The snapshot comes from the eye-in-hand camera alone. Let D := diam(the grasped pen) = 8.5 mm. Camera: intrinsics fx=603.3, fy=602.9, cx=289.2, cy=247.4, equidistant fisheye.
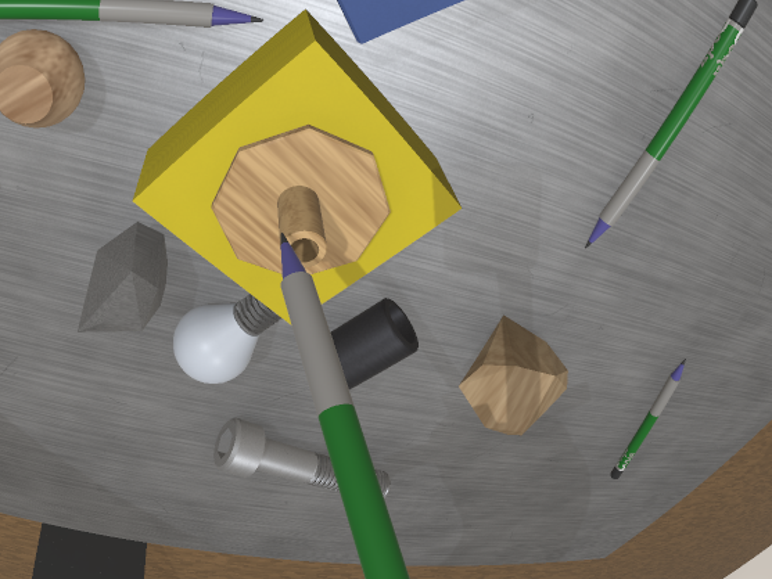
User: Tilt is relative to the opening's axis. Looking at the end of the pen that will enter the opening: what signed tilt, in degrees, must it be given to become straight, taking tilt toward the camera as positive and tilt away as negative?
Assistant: -12°
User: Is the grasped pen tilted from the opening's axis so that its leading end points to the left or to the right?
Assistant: Left
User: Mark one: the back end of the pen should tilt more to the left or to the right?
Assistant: left
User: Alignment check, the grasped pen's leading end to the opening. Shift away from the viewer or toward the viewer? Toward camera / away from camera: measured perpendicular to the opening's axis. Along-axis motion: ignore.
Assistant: Away
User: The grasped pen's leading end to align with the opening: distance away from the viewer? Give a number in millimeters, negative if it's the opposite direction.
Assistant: 10.2
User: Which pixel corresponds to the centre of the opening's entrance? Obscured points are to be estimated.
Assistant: (303, 250)
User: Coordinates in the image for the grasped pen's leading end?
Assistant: (281, 233)
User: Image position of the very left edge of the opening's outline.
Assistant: (288, 252)
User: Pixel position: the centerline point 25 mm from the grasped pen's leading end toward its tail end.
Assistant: (304, 306)
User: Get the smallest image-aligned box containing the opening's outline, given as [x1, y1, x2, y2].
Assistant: [288, 238, 319, 262]
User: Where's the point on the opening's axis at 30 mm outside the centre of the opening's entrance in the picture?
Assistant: (312, 323)
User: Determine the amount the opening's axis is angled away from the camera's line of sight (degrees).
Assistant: 38
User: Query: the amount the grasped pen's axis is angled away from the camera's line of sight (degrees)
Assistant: 49
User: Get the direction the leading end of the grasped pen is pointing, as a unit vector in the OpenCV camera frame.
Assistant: [-0.23, -0.74, 0.63]
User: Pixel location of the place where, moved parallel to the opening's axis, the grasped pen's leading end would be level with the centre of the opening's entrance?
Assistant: (281, 224)
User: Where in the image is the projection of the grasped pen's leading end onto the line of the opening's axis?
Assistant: (305, 260)
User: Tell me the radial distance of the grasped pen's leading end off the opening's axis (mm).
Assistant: 11.7
